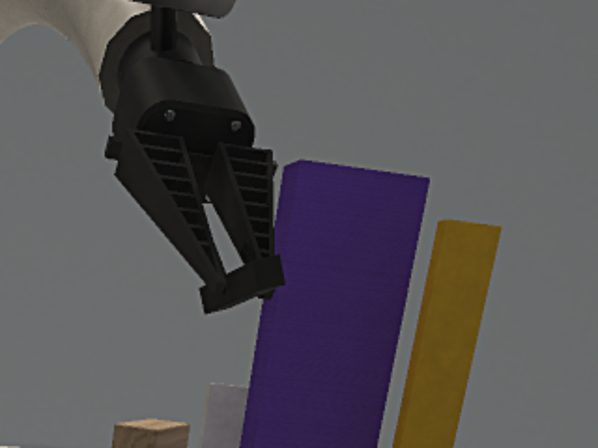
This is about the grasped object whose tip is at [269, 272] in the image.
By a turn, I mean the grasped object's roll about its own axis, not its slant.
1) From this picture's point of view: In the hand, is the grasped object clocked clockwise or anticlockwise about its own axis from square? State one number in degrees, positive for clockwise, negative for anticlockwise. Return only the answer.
-19
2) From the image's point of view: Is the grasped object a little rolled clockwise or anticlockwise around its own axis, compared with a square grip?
anticlockwise
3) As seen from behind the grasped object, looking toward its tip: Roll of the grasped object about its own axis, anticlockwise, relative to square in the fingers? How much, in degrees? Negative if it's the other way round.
-19
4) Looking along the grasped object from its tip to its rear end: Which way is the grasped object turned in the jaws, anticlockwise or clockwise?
anticlockwise
